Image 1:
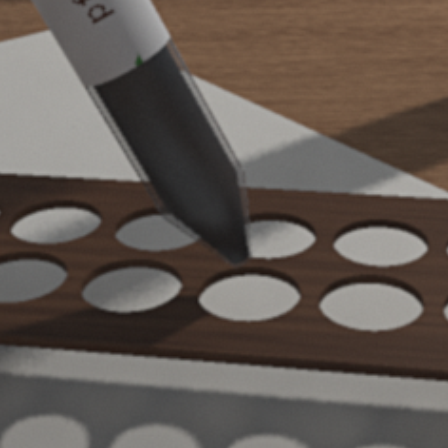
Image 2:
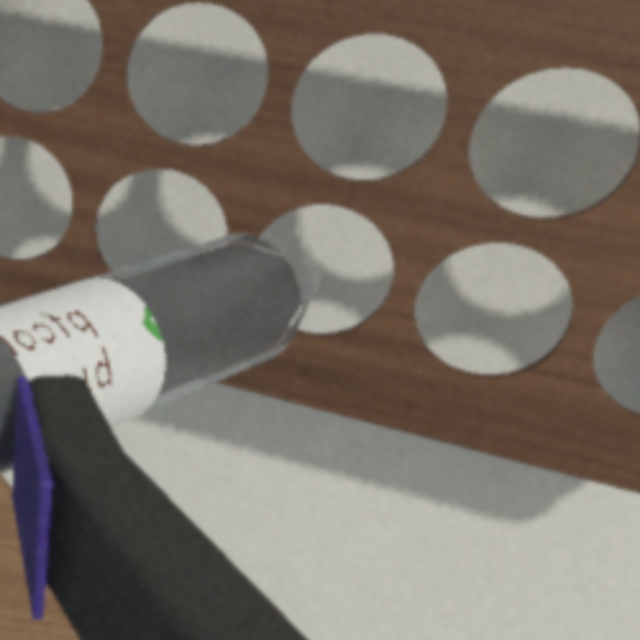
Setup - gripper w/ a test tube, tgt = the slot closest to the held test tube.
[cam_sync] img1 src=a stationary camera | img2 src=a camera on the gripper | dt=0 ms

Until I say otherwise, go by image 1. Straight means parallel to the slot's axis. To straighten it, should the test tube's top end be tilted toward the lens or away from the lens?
Toward the lens, 3 degrees.

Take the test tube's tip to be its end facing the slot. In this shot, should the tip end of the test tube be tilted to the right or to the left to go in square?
It should be tilted to the left.

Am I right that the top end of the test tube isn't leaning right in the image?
Yes

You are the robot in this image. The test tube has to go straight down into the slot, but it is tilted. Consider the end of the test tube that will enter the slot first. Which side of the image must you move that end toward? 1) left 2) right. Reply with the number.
1

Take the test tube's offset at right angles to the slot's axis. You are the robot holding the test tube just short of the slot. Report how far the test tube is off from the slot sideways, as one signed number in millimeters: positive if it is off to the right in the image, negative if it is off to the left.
-1.5 mm

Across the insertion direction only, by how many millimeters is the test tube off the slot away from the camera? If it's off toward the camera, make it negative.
+2.0 mm
